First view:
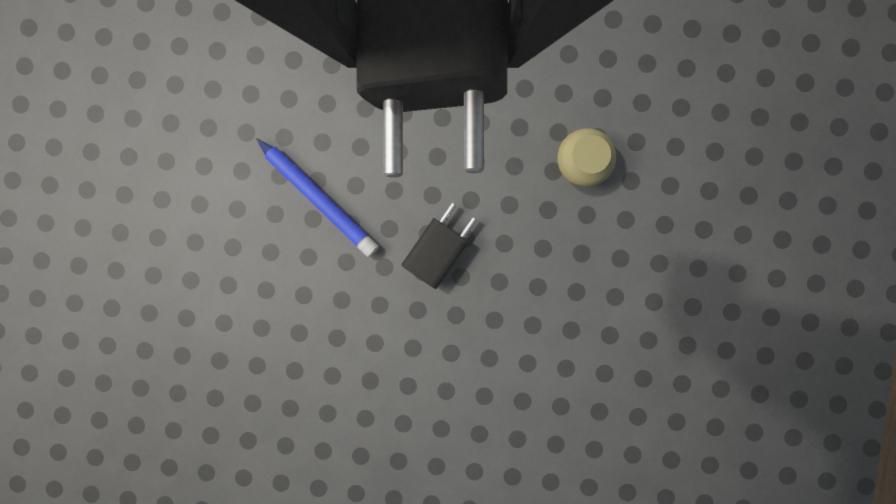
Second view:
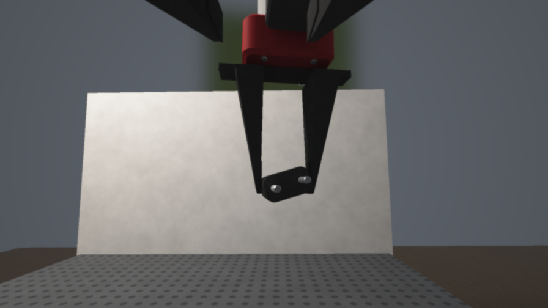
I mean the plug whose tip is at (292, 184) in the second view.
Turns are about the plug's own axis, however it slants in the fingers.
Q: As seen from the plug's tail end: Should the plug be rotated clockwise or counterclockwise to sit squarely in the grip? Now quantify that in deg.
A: 17 degrees counterclockwise

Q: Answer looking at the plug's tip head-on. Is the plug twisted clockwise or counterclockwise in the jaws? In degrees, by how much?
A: 17 degrees counterclockwise
